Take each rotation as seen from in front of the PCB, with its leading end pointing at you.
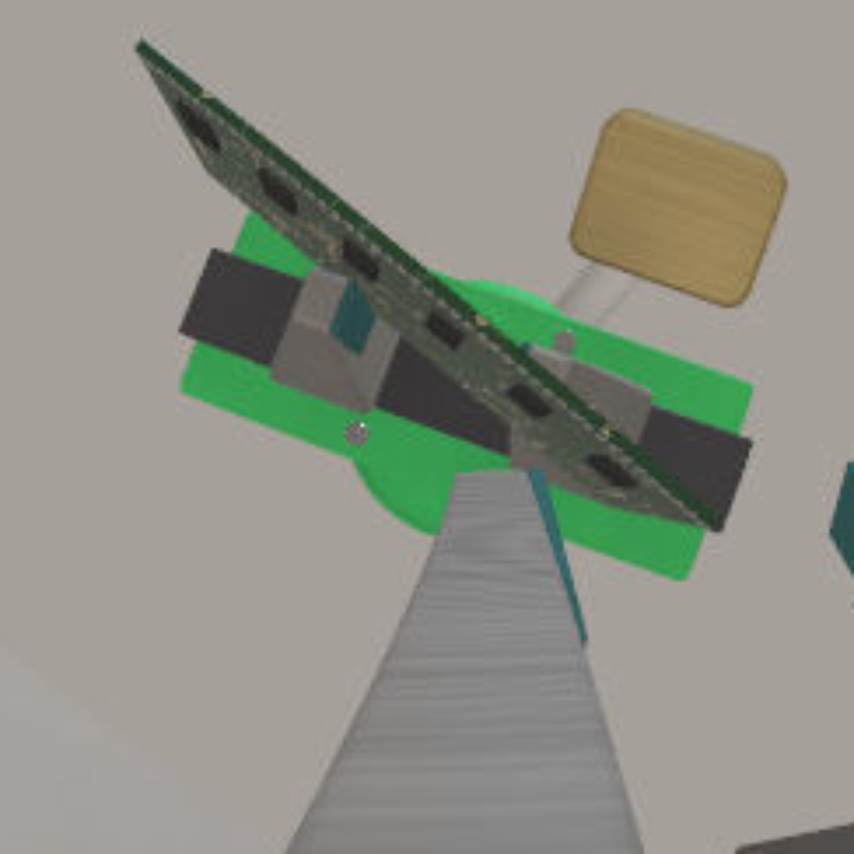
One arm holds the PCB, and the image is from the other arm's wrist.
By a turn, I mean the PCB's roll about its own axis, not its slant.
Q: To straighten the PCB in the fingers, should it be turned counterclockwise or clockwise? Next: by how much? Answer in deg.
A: counterclockwise, 19.3°
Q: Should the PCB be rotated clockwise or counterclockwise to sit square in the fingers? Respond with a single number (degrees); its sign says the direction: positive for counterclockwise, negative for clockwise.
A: 19.3
